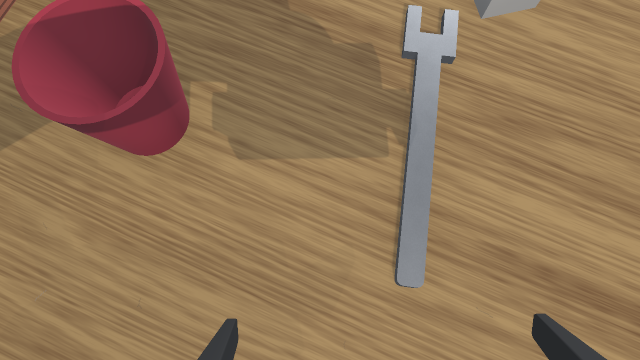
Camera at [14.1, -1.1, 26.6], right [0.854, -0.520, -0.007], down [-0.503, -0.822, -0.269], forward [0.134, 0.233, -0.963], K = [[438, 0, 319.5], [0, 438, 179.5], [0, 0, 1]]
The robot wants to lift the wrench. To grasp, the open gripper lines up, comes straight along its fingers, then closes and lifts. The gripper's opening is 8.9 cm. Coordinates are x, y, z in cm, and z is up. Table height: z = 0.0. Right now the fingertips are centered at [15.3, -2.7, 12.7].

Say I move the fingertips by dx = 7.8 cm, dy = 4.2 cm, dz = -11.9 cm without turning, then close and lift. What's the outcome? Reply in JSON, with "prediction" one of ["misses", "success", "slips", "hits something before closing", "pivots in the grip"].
{"prediction": "success"}
